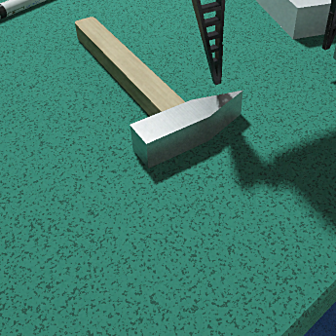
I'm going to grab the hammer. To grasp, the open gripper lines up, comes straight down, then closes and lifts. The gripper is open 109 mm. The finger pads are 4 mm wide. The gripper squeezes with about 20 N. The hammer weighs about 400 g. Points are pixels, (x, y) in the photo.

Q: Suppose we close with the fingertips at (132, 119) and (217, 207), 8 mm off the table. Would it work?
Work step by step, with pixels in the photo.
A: Way in: clear.
The fingers overlap it by 17 mm from their tips.
Width at the pads: 26 mm
Once gripped, the pads press on it about 15° from head-on.
Weight: about 400 g
Center of mass: (175, 119), 28 mm horizontally from the middle of where it's gripped
The pads can hold that.
Answer: Yes.
